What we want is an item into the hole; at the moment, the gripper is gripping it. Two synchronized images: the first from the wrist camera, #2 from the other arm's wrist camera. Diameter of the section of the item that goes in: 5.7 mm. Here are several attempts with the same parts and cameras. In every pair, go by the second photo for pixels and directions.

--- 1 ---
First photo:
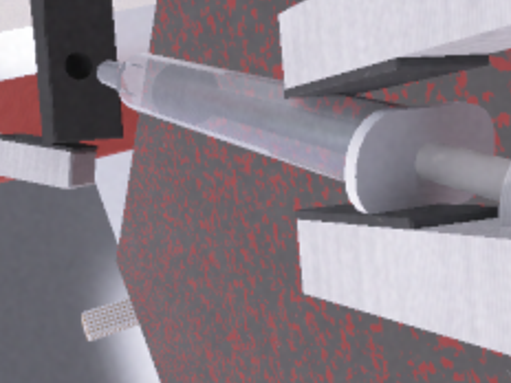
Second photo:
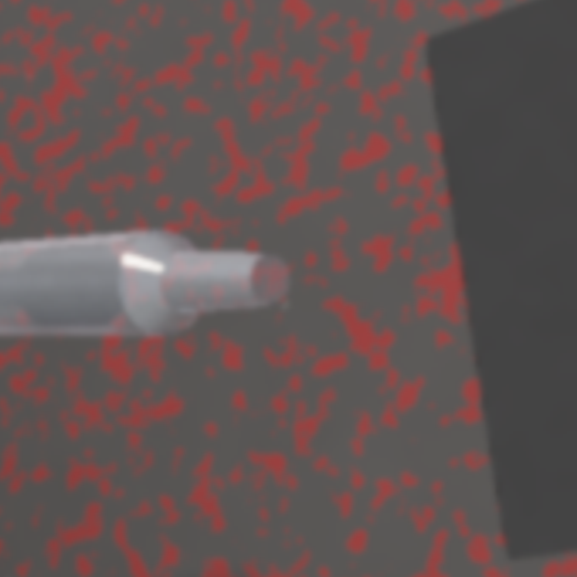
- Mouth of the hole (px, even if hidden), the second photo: [496, 260]

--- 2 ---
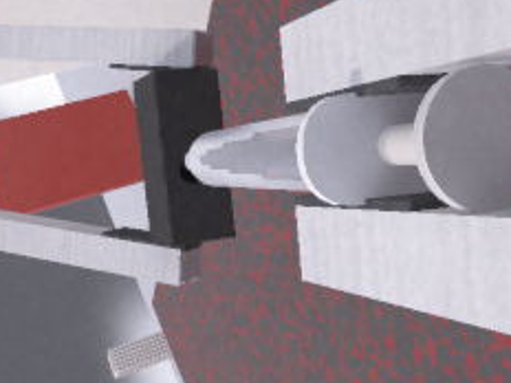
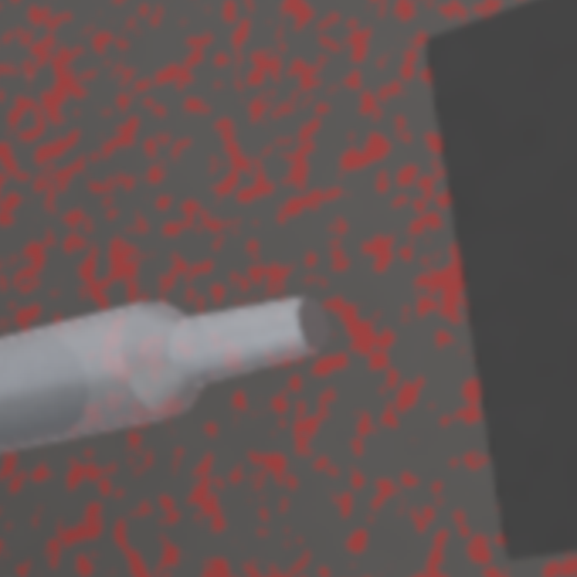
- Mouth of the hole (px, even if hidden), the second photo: [496, 260]

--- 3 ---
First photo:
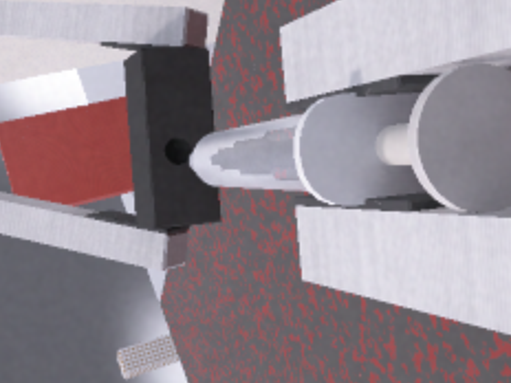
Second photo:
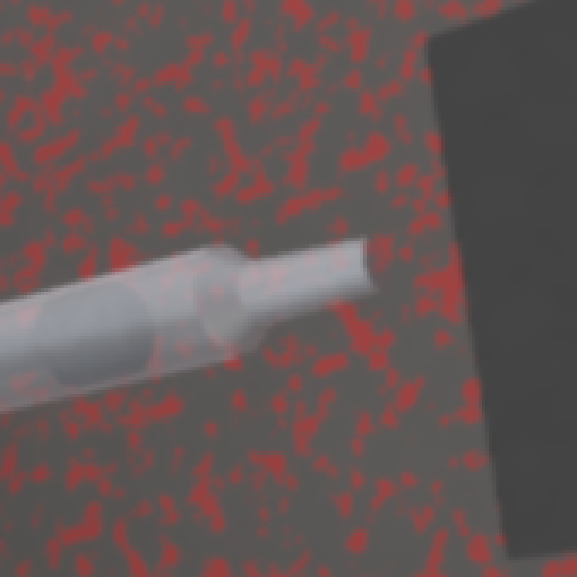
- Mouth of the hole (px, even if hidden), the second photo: [496, 260]

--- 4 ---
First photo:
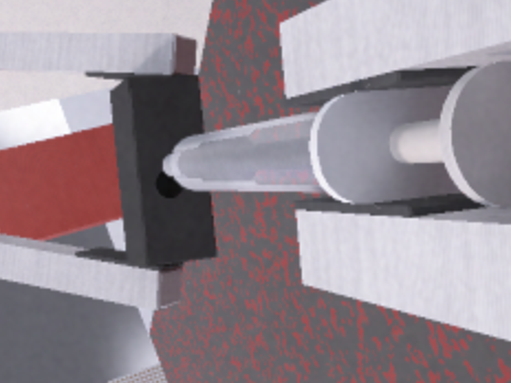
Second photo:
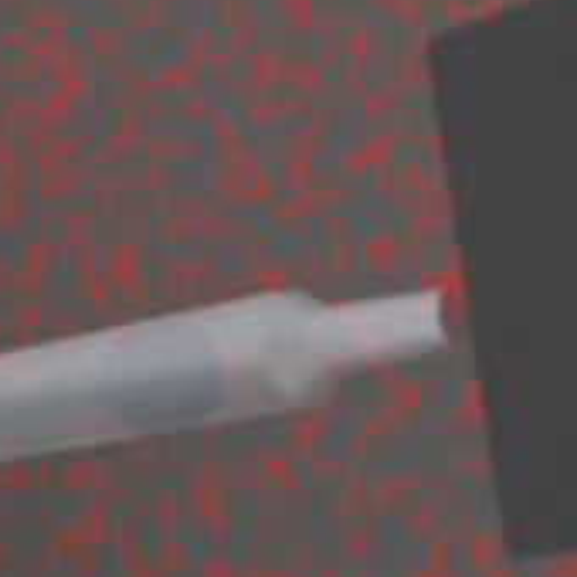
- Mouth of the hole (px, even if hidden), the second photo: [496, 260]

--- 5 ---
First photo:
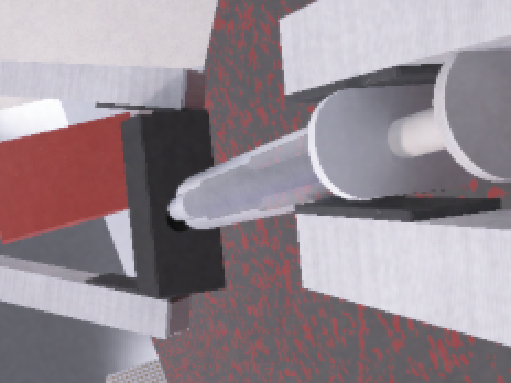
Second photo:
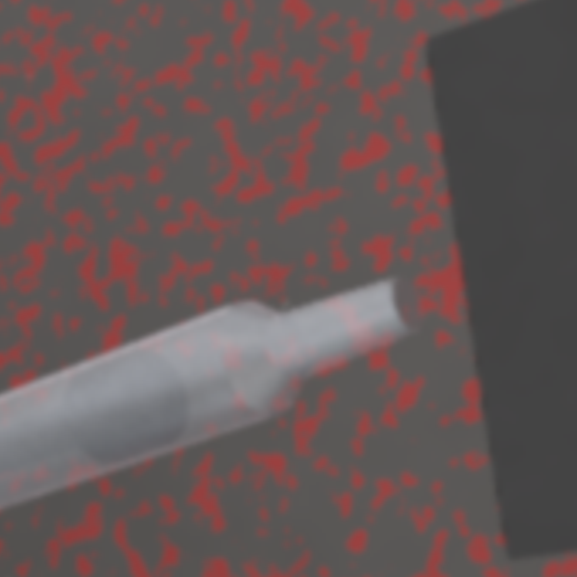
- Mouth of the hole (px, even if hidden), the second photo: [496, 260]
